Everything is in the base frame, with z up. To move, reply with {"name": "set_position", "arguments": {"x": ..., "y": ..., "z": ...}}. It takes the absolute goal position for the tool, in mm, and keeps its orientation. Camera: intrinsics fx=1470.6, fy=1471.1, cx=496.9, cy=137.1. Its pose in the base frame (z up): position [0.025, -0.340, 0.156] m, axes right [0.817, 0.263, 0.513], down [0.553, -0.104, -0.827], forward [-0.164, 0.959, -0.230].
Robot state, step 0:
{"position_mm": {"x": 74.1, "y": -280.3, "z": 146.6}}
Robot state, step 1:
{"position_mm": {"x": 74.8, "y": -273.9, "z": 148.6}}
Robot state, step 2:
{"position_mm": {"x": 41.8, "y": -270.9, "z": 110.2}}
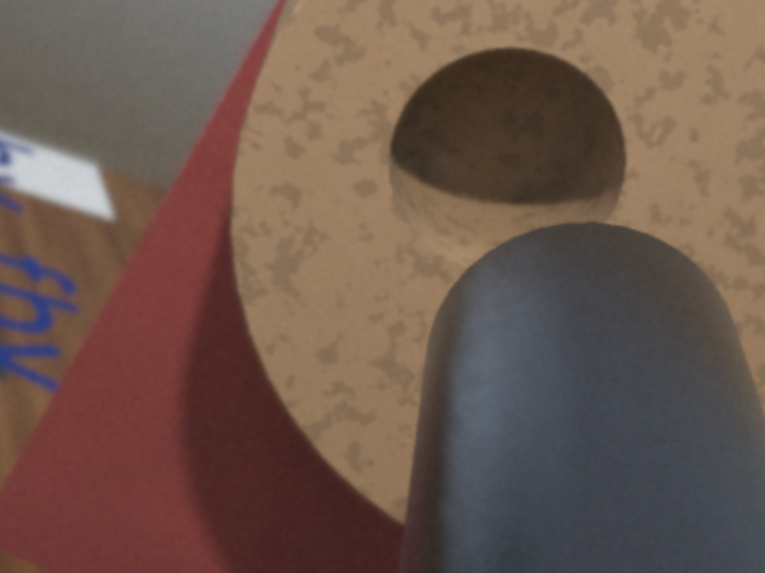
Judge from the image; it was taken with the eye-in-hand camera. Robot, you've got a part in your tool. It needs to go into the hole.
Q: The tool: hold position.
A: {"name": "set_position", "arguments": {"x": 41.8, "y": -270.9, "z": 110.2}}
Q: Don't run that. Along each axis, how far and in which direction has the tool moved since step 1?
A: {"x": -33.0, "y": 3.0, "z": -38.4}
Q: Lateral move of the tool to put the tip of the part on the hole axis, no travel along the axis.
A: {"name": "set_position", "arguments": {"x": 37.1, "y": -272.8, "z": 111.5}}
